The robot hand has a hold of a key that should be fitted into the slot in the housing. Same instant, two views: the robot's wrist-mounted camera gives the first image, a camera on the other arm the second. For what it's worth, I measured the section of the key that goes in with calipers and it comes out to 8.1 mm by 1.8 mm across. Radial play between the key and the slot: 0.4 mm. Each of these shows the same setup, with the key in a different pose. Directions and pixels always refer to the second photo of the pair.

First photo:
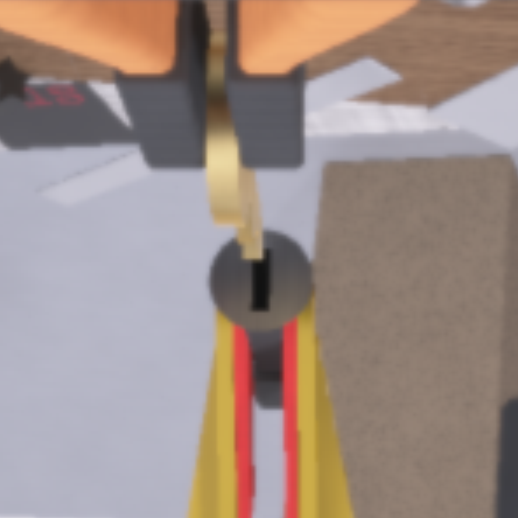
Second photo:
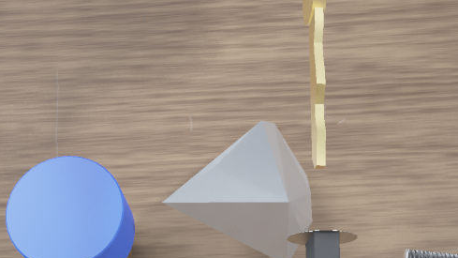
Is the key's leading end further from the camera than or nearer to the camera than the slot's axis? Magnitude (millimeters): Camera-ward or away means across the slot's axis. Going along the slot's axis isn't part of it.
0.0 mm
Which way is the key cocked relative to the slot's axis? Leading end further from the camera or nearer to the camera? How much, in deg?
0.0°
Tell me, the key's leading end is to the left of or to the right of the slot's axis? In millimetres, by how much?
0.0 mm
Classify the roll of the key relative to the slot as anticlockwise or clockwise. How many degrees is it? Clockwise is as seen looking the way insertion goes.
0.0°
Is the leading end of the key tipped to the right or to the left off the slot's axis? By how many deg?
0.0°

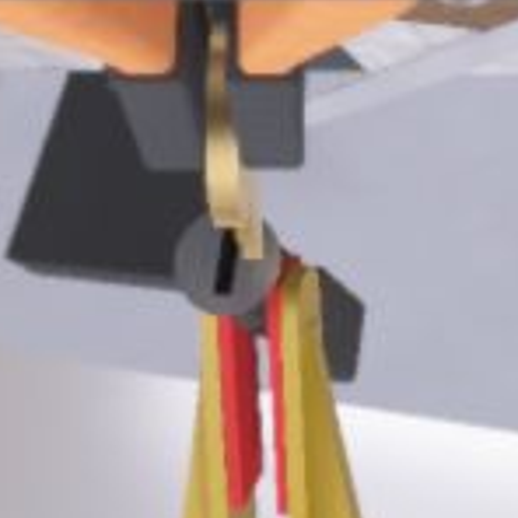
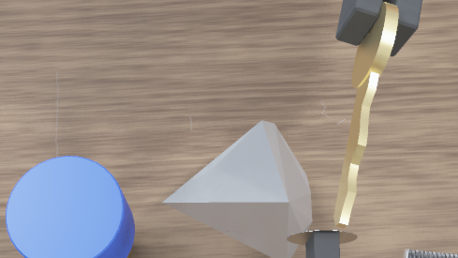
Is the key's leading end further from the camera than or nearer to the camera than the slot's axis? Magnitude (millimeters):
Further, 2.1 mm
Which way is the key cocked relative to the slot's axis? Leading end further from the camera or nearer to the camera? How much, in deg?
Nearer, 7.0°
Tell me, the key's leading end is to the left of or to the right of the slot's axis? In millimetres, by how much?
Right, 4.0 mm
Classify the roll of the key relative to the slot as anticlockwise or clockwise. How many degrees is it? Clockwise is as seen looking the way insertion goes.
Anticlockwise, 8.3°
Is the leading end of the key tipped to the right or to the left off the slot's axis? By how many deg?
Left, 11.5°

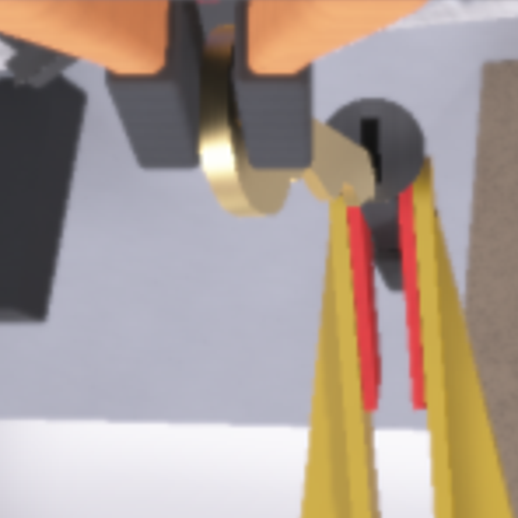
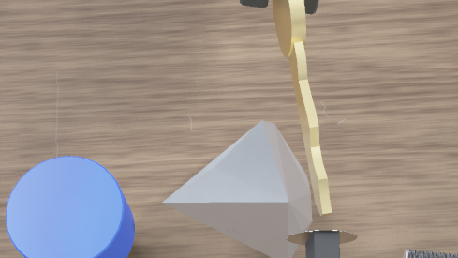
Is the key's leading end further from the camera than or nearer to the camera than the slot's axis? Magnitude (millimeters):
Nearer, 5.9 mm
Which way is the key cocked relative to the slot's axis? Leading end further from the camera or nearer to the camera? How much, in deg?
Further, 6.9°
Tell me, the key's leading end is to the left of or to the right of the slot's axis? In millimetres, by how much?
Right, 1.0 mm
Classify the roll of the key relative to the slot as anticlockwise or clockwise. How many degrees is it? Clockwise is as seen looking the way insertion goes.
0.0°
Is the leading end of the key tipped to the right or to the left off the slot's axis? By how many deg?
Right, 8.8°

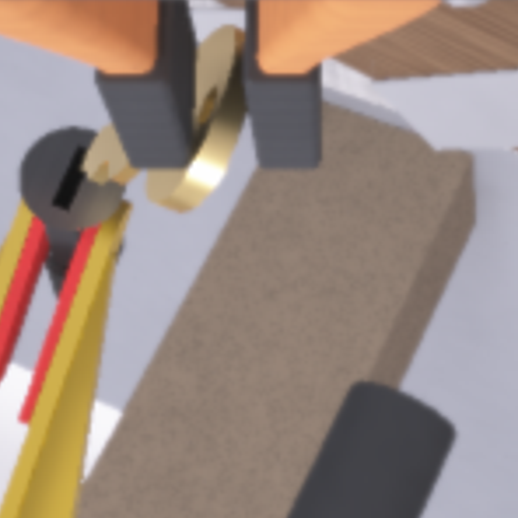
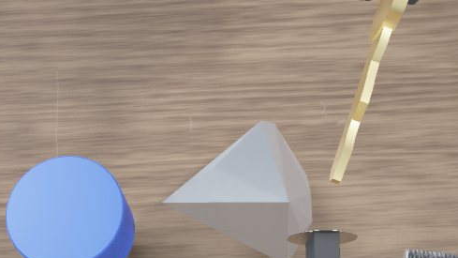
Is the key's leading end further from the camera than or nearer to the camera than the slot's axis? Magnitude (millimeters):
Further, 0.5 mm
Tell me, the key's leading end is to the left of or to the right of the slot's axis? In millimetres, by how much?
Right, 3.0 mm
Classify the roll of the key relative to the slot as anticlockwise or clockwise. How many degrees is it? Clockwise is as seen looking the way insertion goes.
Anticlockwise, 4.4°
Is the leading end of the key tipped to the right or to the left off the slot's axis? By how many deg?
Left, 18.7°
